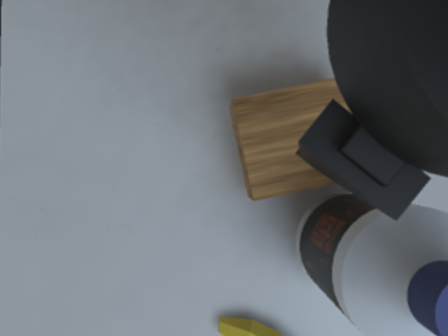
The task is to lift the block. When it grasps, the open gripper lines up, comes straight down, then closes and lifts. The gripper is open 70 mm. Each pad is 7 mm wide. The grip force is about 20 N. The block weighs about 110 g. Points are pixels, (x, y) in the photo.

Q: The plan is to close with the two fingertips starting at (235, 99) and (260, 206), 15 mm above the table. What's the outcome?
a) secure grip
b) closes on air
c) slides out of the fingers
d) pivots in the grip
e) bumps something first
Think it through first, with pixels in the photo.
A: Way in: clear.
The fingers overlap it by 28 mm from their tips.
Width at the pads: 60 mm
Once gripped, the pads press on it head-on.
Weight: about 110 g
Center of mass: (297, 139), 31 mm horizontally from the middle of where it's gripped
The pads can hold that.
Answer: a
